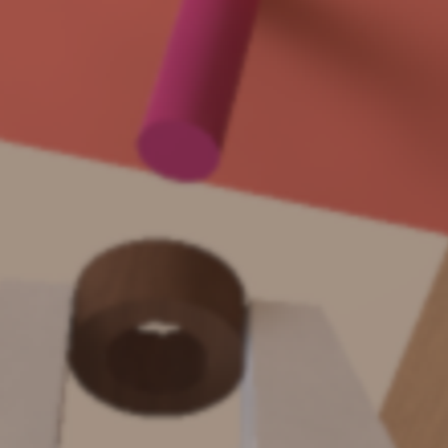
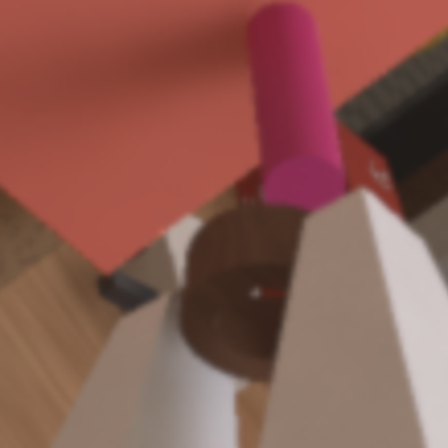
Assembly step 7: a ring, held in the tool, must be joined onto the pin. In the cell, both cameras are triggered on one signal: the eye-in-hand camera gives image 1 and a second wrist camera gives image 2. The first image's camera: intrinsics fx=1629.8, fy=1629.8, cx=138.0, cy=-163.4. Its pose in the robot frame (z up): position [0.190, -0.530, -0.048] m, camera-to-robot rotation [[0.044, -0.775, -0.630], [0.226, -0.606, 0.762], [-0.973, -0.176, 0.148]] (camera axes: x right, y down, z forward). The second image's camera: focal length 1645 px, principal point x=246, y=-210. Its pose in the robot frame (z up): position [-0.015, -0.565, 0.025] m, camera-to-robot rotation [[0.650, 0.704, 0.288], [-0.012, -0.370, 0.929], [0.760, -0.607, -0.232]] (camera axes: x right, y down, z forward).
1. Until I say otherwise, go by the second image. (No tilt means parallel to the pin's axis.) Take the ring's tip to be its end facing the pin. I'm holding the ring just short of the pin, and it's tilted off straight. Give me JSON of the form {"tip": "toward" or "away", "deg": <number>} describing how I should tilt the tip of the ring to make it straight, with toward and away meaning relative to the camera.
{"tip": "away", "deg": 7}
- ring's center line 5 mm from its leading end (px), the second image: x=269, y=305
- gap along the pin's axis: 13.7 mm
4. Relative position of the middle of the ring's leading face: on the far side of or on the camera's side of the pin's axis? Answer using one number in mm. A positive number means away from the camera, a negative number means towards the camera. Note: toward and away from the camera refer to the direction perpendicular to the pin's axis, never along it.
-3.4
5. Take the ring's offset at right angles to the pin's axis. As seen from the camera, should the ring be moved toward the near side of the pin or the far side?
far
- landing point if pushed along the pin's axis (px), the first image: x=188, y=191
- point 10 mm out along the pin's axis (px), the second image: x=314, y=256
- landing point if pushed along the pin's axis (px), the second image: x=261, y=168
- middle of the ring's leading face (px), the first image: x=160, y=297
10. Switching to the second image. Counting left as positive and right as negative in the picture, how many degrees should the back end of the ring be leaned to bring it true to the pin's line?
-7°
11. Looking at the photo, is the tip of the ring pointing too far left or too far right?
It's pointing too far right.
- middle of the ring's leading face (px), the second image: x=271, y=261
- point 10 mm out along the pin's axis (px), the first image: x=156, y=226
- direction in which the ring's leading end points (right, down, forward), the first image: [0.05, -0.54, 0.84]
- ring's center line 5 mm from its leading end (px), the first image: x=157, y=339
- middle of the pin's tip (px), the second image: x=304, y=189
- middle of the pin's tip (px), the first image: x=177, y=152
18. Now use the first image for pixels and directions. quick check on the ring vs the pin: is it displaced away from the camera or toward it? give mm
away from the camera, 4.9 mm
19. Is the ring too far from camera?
Yes
